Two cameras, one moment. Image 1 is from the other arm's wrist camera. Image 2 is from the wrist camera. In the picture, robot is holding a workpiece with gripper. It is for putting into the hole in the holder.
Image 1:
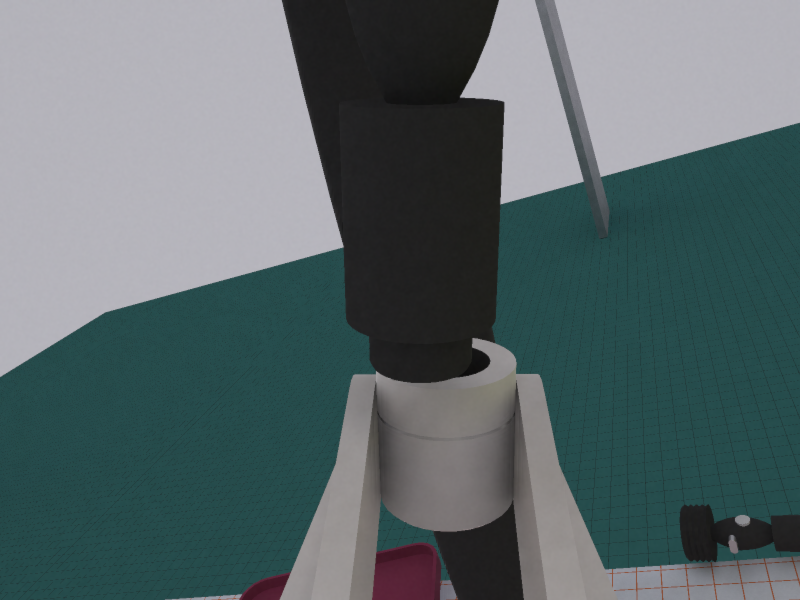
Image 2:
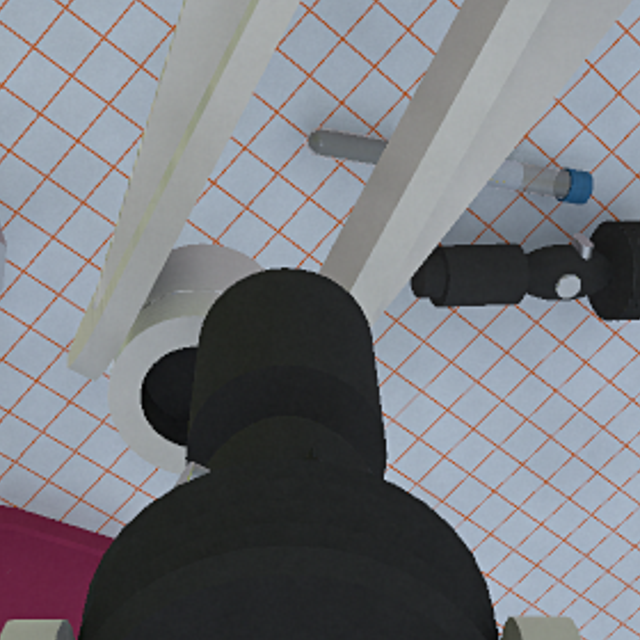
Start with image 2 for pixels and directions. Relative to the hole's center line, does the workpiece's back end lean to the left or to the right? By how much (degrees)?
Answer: 0 deg
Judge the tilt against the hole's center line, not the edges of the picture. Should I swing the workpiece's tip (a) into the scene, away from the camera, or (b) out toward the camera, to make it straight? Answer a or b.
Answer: b
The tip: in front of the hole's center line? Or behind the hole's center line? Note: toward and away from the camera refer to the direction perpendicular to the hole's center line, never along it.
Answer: In front
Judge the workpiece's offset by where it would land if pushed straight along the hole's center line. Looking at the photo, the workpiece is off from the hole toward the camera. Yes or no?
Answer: Yes
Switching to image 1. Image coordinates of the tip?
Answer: (420, 361)
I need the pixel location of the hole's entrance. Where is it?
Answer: (445, 360)
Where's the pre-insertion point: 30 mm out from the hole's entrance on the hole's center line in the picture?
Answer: (443, 167)
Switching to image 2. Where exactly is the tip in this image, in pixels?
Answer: (285, 327)
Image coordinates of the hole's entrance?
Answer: (197, 398)
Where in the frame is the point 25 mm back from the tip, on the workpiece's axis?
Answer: (285, 420)
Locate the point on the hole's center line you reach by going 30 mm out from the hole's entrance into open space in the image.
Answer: (185, 524)
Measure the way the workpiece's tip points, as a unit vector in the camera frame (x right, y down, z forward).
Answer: [0.05, -0.45, 0.89]
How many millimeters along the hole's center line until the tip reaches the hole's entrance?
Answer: 6.3 mm
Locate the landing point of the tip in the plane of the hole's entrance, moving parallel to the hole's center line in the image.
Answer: (284, 306)
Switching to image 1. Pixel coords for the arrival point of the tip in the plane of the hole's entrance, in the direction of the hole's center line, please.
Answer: (421, 404)
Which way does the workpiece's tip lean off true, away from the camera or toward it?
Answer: Away
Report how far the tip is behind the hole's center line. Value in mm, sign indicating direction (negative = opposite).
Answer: -15.8
